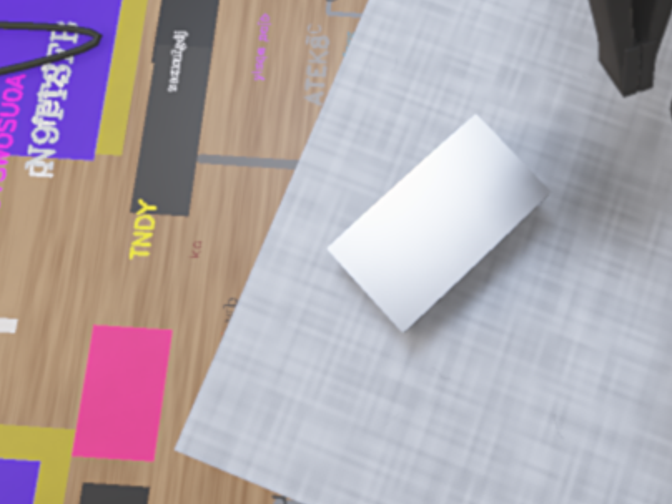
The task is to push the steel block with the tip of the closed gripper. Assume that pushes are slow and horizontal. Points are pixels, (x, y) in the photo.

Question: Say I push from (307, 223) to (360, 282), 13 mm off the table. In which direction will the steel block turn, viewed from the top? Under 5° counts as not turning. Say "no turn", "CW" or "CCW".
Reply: CCW
